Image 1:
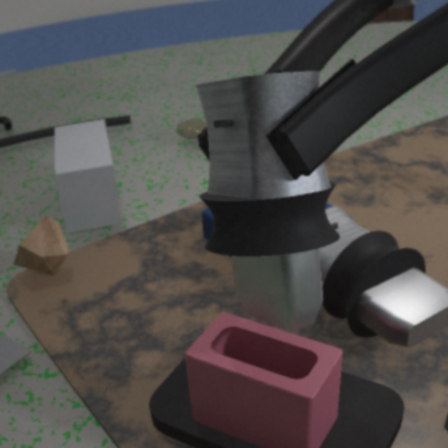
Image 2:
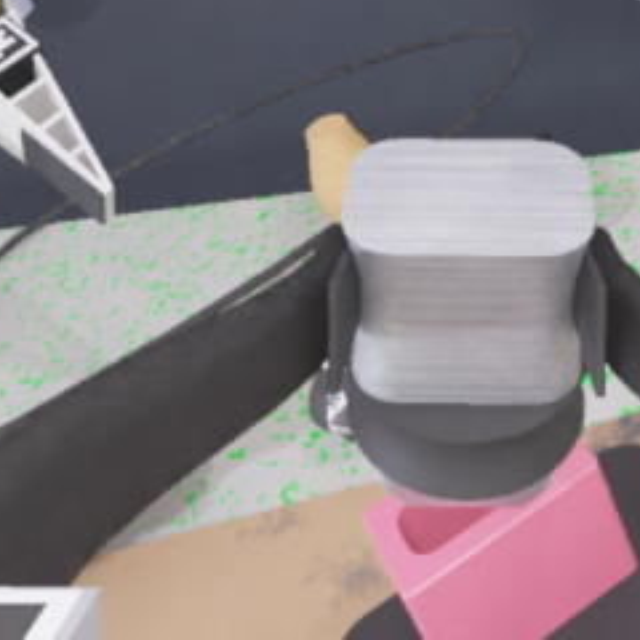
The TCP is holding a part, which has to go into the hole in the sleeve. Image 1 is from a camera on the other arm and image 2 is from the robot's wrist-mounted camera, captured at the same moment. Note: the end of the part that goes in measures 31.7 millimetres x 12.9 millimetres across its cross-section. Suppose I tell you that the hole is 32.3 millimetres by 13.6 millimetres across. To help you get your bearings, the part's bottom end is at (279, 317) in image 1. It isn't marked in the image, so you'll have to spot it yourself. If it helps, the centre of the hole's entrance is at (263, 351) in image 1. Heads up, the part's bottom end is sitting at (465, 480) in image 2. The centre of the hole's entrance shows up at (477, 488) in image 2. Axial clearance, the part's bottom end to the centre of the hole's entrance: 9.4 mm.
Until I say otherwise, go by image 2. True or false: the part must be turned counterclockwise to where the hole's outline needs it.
True
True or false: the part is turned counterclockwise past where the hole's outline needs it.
False
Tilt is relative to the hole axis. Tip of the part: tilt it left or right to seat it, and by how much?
Right by 15°
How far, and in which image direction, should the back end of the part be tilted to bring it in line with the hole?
15° to the left
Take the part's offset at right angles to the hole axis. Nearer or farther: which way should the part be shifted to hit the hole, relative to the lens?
Farther
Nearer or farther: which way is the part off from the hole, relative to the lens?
Nearer
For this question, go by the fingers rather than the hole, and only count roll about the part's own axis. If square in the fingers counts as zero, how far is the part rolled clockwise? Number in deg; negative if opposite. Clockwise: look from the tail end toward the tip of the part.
0
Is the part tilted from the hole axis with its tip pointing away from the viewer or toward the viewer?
away
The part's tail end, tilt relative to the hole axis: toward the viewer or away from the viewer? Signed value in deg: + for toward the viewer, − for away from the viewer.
+15
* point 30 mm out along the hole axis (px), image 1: (261, 268)
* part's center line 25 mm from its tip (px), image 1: (271, 233)
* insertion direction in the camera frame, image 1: [0.02, 0.79, 0.61]
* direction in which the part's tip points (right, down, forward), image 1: [0.10, 0.95, 0.29]
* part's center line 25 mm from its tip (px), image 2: (466, 389)
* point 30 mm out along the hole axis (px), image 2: (423, 371)
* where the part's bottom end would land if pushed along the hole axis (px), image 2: (481, 516)
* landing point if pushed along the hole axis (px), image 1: (279, 341)
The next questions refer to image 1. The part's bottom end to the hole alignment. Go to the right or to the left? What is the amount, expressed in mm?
4.7 mm left
